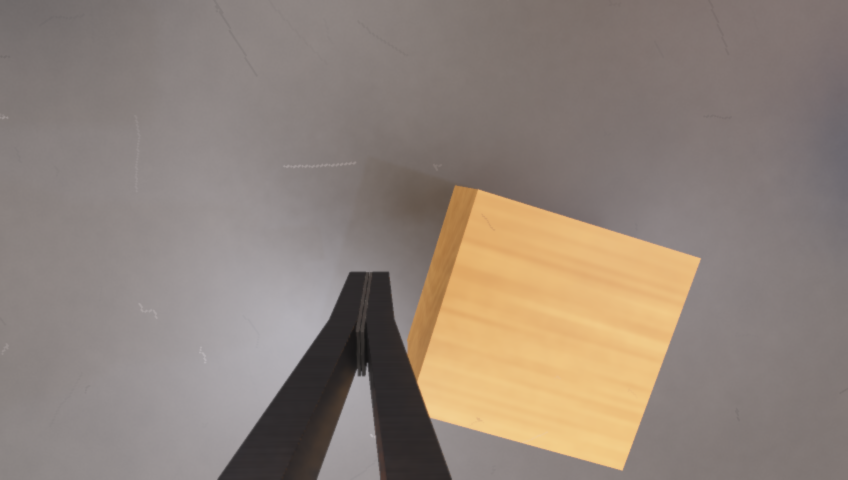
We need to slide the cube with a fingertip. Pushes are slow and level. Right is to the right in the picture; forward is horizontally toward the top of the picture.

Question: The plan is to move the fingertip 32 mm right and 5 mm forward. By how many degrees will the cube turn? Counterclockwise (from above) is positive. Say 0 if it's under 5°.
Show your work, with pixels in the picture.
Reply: The push goes from (369, 291) to (485, 272).
In the picture, it goes mostly right.
The center of mass is at (526, 306). Projected to the push's height, it's at (541, 322).
The push's line passes above the center of mass.
Pushing right, above the center of mass, turns it clockwise.
Answer: -9

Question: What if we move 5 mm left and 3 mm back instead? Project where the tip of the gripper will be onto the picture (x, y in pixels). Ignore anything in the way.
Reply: (351, 301)

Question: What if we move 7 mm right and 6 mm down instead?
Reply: (395, 287)
